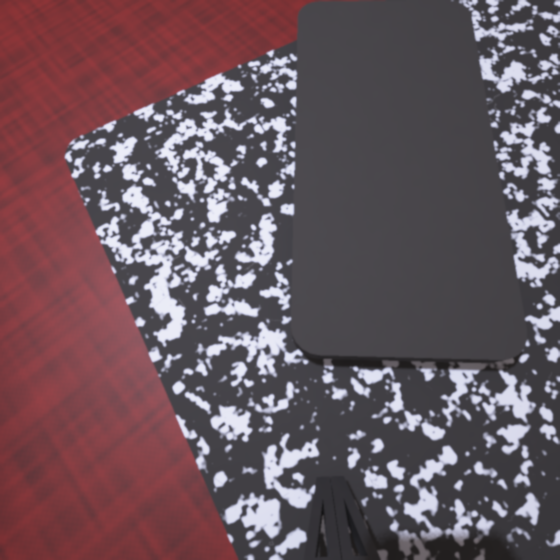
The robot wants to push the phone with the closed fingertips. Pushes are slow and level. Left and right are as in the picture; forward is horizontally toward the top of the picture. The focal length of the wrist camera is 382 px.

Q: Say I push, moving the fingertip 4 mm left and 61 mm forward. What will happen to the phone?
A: It slides, and turns clockwise by about 5° (seen from above).
